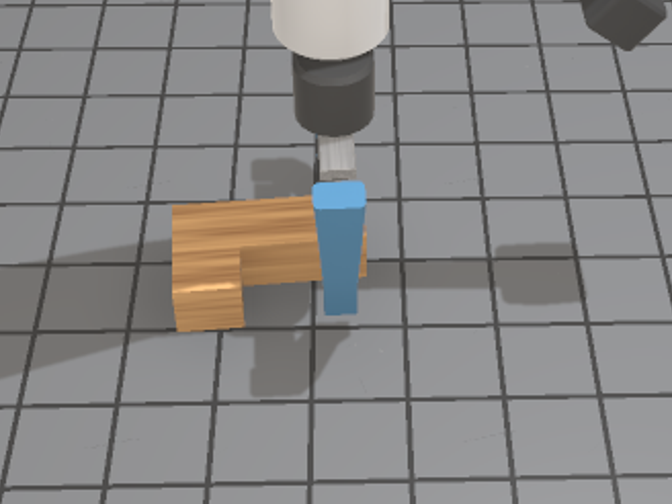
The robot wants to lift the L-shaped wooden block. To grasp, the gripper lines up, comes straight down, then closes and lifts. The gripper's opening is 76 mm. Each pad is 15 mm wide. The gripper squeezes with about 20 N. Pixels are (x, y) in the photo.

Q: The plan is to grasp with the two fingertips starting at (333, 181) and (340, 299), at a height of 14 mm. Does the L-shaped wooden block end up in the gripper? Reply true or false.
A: true
